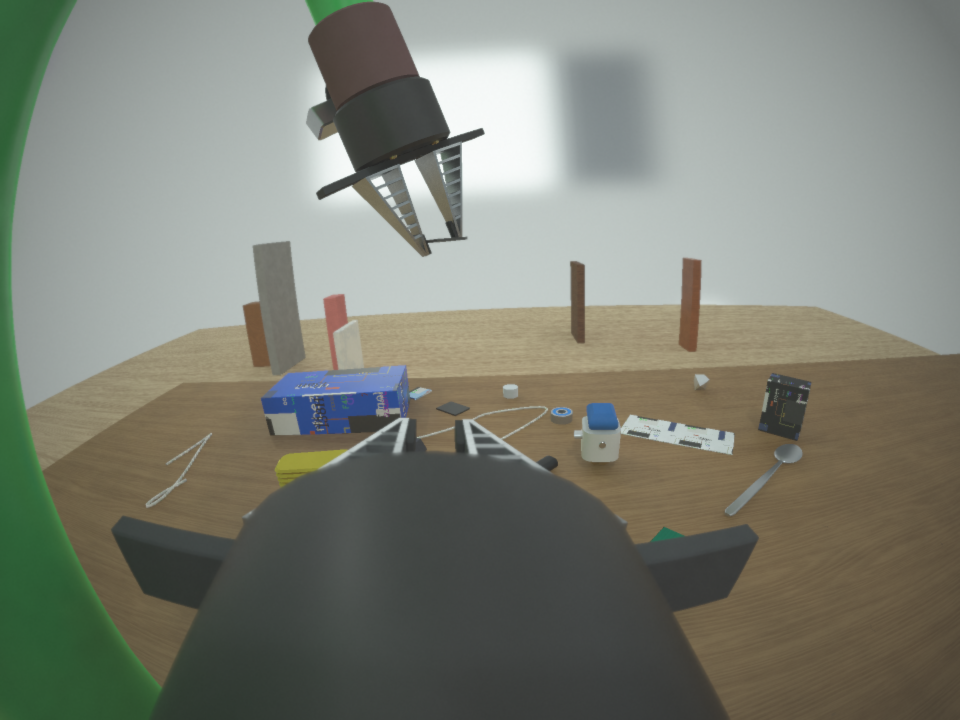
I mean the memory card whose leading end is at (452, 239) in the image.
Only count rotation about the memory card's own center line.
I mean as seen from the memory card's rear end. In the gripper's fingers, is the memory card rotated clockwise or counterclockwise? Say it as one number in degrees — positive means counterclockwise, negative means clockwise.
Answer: 20
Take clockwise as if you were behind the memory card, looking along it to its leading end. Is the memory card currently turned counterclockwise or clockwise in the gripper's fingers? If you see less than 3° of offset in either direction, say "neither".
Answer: Counterclockwise
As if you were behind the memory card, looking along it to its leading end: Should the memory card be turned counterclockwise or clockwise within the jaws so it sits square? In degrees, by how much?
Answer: 20° clockwise
